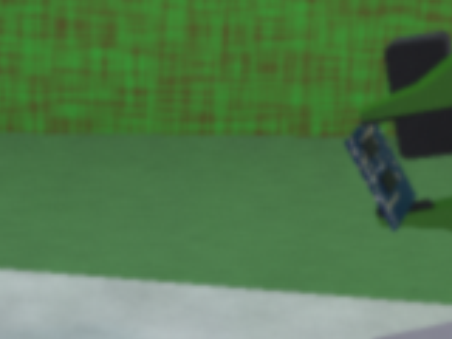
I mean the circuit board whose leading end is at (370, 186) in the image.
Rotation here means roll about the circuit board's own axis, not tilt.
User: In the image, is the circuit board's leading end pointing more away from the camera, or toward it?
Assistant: Toward
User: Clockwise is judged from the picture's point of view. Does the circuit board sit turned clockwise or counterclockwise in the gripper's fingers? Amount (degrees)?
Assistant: Counterclockwise, 19°
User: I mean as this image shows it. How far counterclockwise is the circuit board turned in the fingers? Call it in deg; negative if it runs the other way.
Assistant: +19
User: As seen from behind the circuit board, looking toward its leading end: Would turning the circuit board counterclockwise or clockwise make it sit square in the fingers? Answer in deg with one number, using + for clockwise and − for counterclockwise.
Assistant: -19
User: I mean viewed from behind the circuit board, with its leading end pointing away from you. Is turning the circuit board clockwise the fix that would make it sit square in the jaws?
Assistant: No
